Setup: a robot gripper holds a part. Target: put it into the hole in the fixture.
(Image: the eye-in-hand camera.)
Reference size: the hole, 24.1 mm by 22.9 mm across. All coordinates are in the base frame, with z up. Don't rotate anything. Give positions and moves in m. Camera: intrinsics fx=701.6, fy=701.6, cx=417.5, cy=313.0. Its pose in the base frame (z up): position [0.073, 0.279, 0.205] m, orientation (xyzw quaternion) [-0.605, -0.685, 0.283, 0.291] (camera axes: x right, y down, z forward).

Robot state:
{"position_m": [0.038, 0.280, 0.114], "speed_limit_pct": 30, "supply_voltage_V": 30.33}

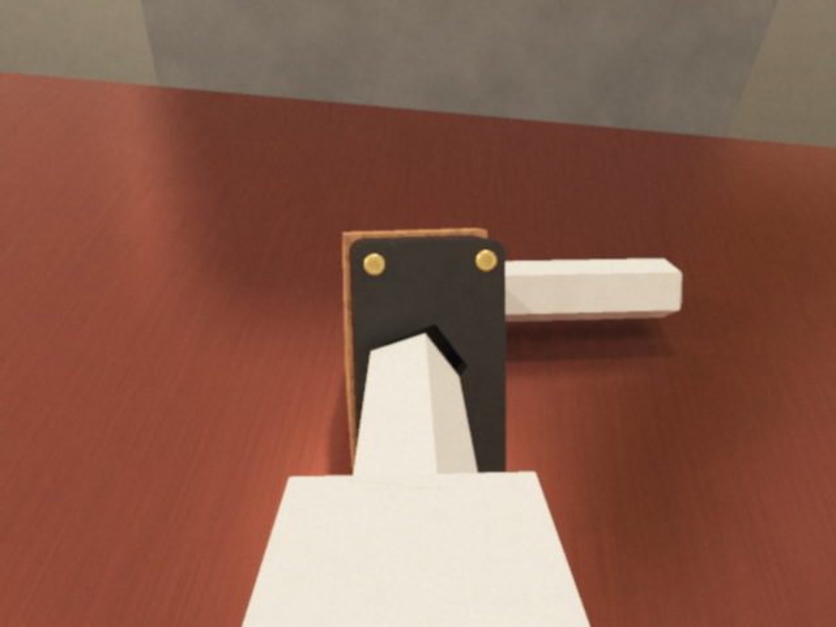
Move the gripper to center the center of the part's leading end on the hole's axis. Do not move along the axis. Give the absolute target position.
[0.037, 0.284, 0.114]
